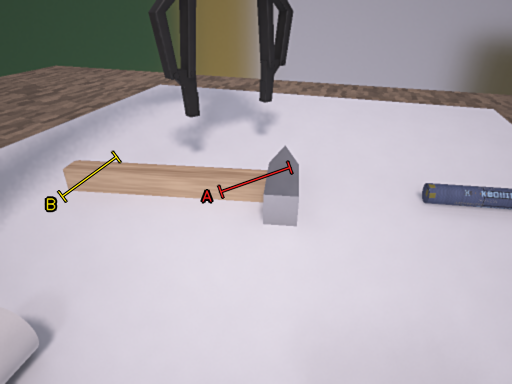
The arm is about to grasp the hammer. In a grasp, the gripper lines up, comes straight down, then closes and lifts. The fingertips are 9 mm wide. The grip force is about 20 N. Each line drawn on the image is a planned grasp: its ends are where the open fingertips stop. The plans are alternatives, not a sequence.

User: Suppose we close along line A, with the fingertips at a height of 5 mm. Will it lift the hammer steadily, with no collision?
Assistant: No

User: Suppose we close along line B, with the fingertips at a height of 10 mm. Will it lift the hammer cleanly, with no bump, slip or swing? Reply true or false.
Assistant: false
